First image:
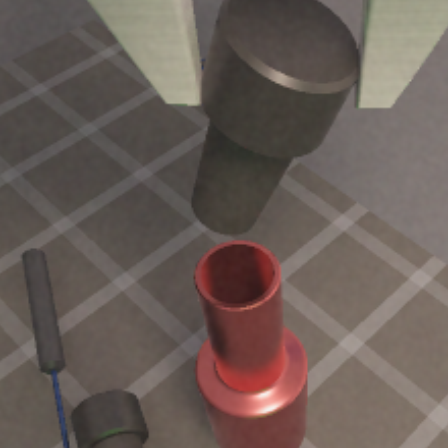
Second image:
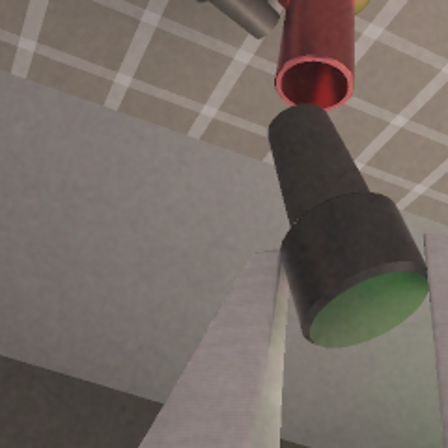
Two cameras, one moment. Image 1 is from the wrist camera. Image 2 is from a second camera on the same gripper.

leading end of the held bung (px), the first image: (224, 207)
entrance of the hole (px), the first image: (237, 273)
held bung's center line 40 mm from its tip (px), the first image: (289, 47)
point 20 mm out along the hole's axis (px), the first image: (228, 213)
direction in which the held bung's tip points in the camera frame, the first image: [-0.36, 0.45, 0.82]
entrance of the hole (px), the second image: (314, 86)
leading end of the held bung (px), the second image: (298, 127)
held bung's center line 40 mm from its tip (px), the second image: (364, 294)
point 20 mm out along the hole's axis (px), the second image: (309, 150)
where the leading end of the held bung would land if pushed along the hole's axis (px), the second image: (304, 74)
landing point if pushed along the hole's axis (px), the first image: (232, 257)
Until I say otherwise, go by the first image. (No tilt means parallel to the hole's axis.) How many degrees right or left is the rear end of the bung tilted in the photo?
20° right.
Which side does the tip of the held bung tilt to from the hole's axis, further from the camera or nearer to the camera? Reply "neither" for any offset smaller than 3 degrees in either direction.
further
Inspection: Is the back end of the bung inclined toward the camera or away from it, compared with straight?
The back end is inclined 6° toward the camera.
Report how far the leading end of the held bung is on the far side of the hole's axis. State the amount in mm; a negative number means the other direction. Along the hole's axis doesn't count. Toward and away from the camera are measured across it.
+4.7
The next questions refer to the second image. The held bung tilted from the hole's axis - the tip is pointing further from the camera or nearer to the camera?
further
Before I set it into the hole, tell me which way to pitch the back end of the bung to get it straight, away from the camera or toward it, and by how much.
Away from the camera by 5°
